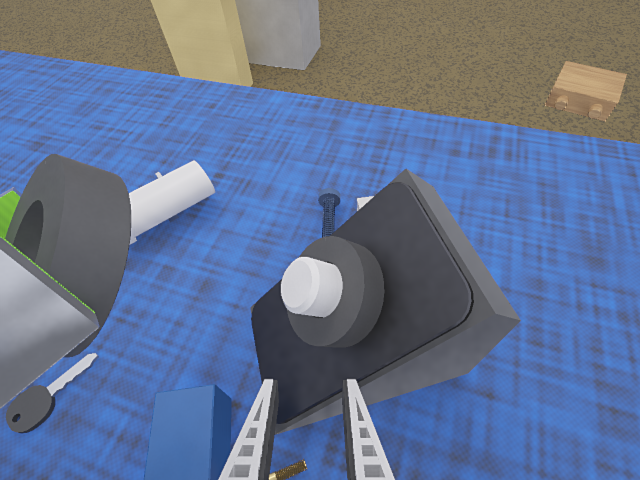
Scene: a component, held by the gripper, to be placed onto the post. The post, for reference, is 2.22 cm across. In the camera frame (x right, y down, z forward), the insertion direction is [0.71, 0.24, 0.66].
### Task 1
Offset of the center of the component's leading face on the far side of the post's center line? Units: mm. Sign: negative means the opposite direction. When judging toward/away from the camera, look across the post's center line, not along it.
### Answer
-4.1
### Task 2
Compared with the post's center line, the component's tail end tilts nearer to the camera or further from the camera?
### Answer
Nearer
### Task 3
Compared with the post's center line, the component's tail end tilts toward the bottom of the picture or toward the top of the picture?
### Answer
Down
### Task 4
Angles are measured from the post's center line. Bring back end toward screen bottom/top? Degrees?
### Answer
Toward screen top, 1.5°
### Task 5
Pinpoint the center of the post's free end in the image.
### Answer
(295, 283)
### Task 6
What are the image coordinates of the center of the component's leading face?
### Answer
(87, 260)
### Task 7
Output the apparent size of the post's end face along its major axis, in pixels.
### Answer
47
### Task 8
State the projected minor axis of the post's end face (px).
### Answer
30
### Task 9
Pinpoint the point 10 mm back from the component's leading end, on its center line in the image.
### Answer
(37, 253)
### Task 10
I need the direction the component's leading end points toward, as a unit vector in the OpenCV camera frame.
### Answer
[0.62, 0.21, 0.76]
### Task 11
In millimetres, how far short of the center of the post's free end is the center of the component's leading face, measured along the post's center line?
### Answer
69.9 mm
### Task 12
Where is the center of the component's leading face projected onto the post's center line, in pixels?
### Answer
(89, 239)
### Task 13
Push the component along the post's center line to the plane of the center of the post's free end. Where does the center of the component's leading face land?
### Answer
(299, 298)
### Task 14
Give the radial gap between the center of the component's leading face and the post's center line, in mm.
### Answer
6.7
